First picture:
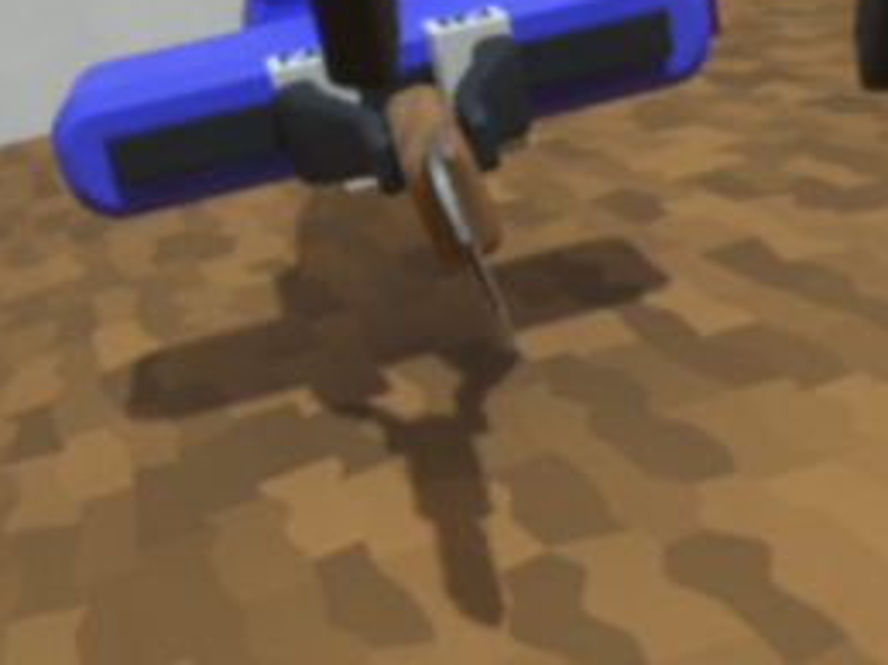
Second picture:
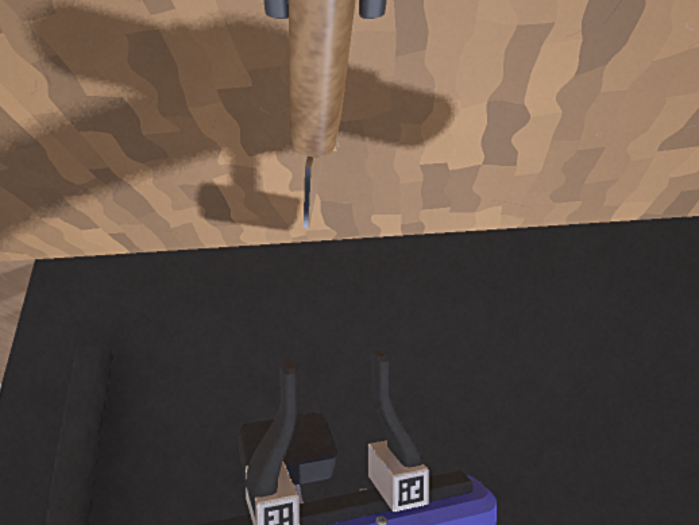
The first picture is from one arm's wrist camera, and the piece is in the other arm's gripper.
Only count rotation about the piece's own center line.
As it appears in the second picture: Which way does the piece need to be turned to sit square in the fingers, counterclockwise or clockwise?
Counterclockwise

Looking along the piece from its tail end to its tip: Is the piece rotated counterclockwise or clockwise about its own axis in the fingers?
Clockwise

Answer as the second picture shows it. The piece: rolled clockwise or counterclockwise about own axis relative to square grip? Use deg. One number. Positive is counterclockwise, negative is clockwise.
-10

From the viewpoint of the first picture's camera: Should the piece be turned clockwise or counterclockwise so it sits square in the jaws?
Clockwise
